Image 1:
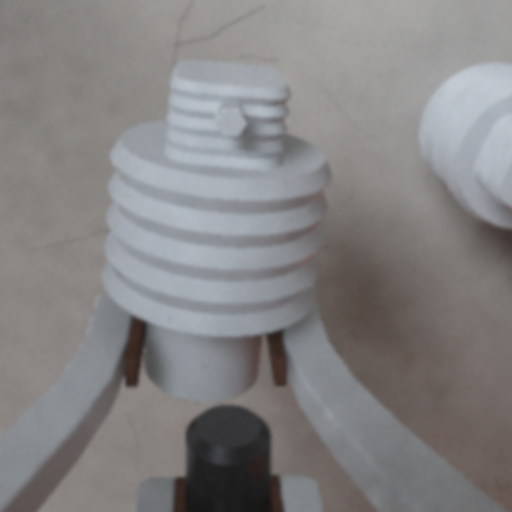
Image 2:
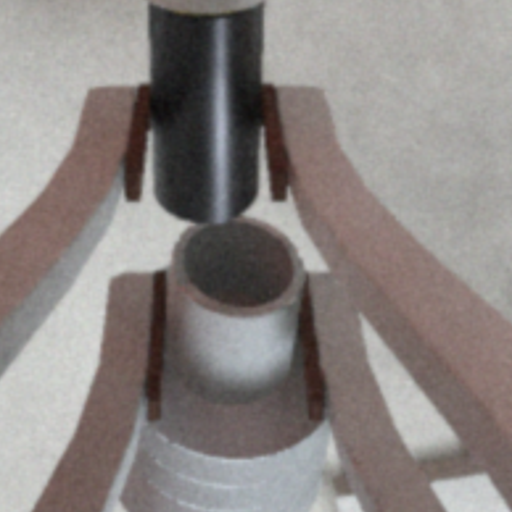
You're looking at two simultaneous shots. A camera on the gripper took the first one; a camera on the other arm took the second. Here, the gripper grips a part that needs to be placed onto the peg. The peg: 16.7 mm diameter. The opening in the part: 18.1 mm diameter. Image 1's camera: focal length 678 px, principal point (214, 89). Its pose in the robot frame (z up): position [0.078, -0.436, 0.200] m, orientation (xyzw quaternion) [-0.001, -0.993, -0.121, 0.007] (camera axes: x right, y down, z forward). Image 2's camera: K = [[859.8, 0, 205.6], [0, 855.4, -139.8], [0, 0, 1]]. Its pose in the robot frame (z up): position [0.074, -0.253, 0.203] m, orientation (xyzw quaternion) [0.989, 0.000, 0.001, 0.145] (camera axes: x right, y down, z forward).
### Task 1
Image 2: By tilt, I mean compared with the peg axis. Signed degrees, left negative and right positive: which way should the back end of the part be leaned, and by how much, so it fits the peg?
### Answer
+5°
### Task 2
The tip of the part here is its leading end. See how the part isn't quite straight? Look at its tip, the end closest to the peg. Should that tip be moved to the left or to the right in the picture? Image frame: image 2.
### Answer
Left
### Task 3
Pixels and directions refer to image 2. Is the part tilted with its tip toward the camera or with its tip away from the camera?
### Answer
It's tilted 2° with its tip away from the camera.
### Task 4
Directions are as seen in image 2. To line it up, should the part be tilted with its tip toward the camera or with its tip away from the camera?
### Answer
Tilt it 2° with its tip toward the camera.
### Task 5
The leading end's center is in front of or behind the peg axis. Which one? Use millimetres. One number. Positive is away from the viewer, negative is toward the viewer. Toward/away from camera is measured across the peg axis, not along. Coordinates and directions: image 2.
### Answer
-0.8
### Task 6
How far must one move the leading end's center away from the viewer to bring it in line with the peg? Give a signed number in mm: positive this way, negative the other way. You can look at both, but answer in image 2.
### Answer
0.8
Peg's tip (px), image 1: (228, 424)
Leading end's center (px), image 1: (200, 366)
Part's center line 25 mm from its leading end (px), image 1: (213, 241)
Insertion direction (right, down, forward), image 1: [0.00, 0.99, 0.16]
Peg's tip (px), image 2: (206, 194)
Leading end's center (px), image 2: (238, 261)
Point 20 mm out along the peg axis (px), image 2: (206, 289)
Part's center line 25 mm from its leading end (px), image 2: (222, 375)
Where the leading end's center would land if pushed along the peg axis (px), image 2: (239, 198)
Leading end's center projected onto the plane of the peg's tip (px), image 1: (201, 428)
